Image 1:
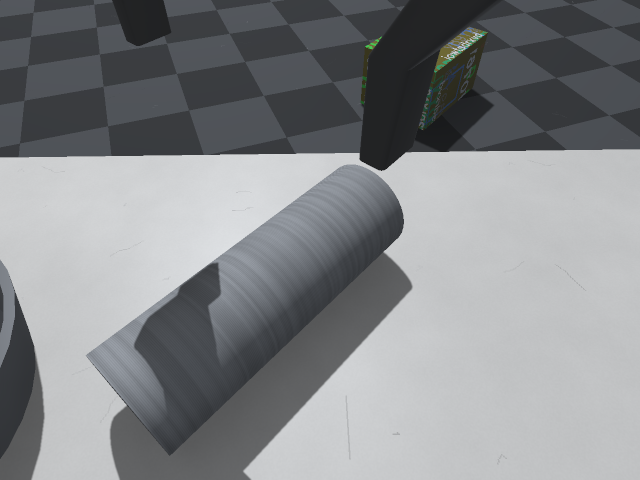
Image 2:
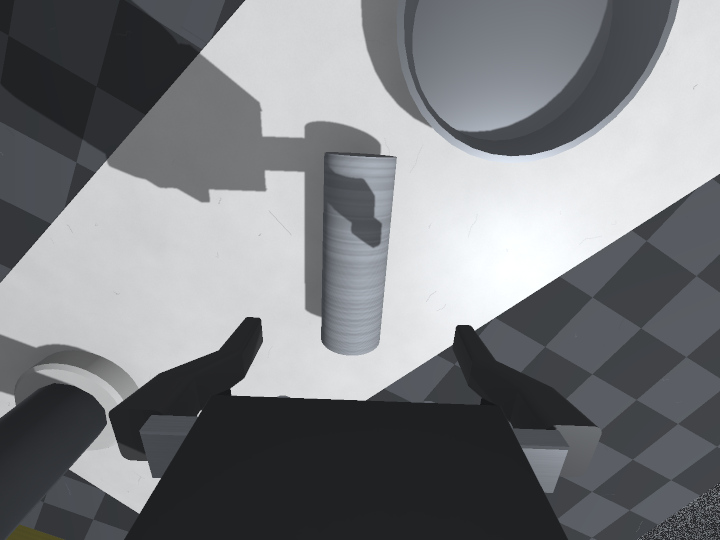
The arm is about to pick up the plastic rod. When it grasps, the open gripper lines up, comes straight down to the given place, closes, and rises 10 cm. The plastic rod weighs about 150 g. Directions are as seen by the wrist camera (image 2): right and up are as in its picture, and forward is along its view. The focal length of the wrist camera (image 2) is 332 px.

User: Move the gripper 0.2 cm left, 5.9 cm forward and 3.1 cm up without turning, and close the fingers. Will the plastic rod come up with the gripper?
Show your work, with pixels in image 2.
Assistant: Open fingertips: (287, 260) and (422, 265)
Their height above the table: 3.5 cm
Way in: clear.
The fingers overlap it by 0.6 cm from their tips.
They meet a corner or a slope.
That's too steep for friction to hold.
Answer: No

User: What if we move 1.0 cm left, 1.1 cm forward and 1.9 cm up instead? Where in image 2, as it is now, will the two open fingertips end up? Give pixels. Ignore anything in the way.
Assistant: (248, 284) and (426, 290)

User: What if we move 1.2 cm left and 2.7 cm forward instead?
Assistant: (253, 320) and (414, 326)

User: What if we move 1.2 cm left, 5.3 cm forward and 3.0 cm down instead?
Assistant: (267, 366) and (406, 371)

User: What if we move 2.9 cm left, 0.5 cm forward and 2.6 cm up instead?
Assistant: (199, 268) and (383, 275)

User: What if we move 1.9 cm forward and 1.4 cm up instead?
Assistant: (273, 293) and (442, 299)

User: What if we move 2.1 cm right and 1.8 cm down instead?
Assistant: (311, 373) and (503, 381)

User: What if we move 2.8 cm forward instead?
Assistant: (278, 320) and (438, 326)
